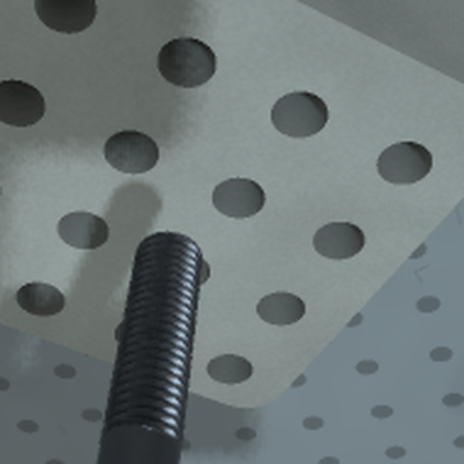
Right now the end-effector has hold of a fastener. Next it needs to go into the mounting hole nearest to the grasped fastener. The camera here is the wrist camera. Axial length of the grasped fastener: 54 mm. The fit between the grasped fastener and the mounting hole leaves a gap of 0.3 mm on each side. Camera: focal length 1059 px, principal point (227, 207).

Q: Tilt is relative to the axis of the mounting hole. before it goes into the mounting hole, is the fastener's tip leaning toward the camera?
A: no

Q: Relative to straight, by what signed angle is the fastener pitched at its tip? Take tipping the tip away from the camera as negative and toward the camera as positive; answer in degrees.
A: -3°

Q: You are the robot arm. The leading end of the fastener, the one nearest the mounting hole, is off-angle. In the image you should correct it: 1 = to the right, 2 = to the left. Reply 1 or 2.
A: 2

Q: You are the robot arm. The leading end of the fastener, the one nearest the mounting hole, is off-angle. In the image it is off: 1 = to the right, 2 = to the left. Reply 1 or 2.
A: 1

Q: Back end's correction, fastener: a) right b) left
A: a

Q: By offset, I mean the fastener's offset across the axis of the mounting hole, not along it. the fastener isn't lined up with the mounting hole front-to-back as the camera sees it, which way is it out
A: back, away from the camera
